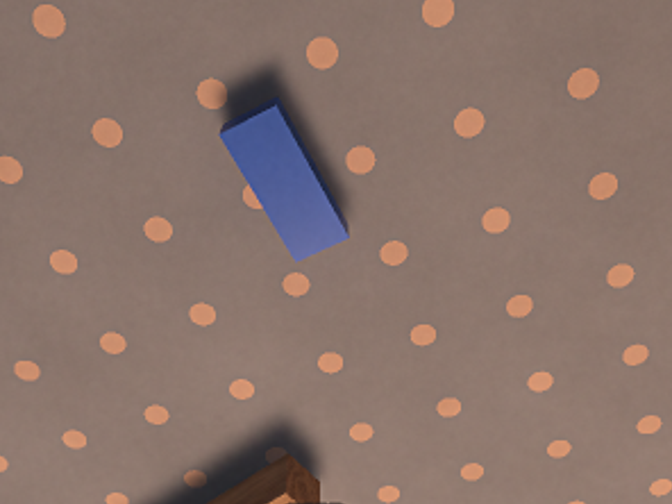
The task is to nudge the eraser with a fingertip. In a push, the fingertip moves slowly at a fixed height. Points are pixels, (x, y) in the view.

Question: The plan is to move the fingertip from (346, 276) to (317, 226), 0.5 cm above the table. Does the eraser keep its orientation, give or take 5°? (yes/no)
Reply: yes

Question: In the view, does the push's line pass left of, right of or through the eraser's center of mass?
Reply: Through it

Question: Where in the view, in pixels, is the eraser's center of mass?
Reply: (287, 181)
